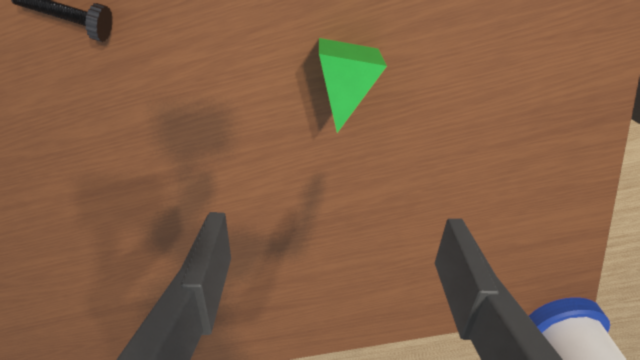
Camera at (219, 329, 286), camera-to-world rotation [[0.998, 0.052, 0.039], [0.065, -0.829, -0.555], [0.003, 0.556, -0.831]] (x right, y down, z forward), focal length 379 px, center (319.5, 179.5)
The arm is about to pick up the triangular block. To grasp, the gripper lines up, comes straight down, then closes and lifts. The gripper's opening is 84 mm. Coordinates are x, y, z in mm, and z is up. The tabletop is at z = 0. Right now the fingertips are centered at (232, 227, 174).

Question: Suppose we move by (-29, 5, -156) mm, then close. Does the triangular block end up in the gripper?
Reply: No.

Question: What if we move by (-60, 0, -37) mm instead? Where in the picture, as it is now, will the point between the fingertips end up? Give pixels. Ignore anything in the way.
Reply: (205, 179)

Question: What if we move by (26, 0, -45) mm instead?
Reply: (383, 179)

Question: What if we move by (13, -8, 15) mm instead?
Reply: (369, 283)

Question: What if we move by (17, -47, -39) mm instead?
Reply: (356, 253)
